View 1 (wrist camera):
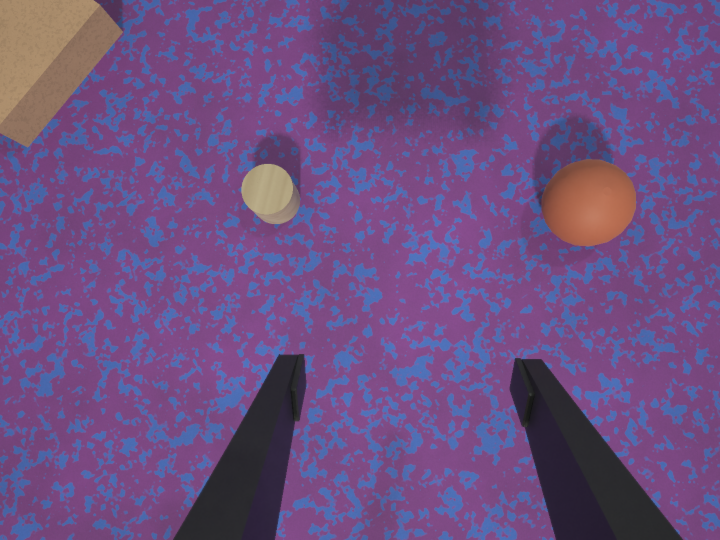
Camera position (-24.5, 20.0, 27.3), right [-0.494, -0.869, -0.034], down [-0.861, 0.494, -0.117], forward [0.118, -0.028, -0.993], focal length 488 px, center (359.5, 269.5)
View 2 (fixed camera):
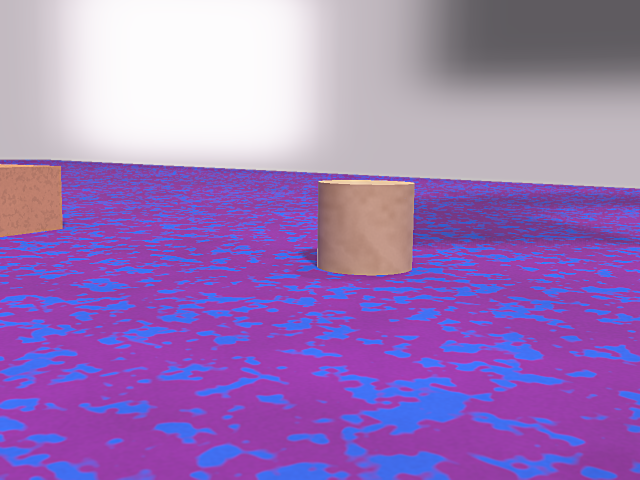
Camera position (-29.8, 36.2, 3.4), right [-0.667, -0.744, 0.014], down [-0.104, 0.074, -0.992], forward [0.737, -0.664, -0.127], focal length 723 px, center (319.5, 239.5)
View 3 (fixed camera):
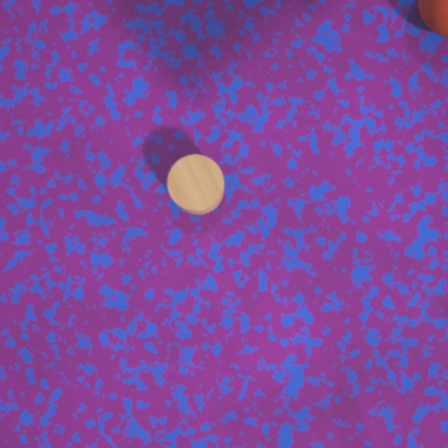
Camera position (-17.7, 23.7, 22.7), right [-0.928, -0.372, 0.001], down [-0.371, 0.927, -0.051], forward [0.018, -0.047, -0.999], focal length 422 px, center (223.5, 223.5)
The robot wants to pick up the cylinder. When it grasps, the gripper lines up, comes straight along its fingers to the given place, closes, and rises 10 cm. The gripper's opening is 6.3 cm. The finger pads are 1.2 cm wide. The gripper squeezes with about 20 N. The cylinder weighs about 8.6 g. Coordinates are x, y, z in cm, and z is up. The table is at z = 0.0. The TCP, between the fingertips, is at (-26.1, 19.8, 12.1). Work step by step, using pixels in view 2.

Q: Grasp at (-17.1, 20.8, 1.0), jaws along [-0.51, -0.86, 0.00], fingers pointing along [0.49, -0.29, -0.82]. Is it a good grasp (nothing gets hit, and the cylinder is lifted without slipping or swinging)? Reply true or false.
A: Open fingertips: (314, 237) and (531, 234)
Their height above the table: 1.0 cm
Way in: clear.
The fingers overlap it by 1.3 cm from their tips.
They only catch its edge, so the first finger pushes it aside.
Answer: false
